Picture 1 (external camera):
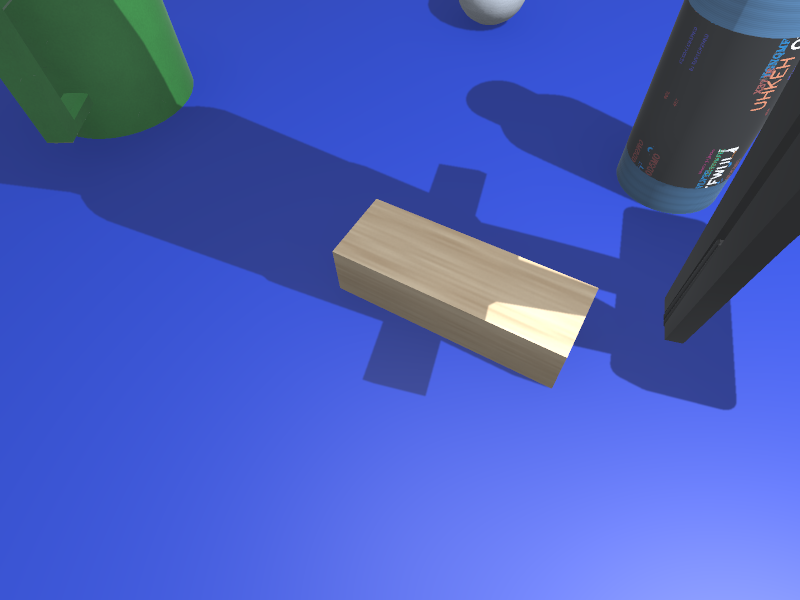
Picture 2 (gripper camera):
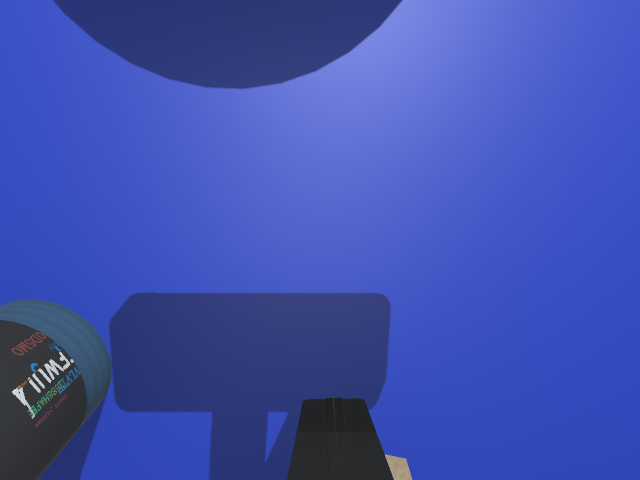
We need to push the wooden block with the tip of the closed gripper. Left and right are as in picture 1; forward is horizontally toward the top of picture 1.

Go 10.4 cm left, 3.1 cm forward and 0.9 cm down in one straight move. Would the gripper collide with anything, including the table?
Yes.
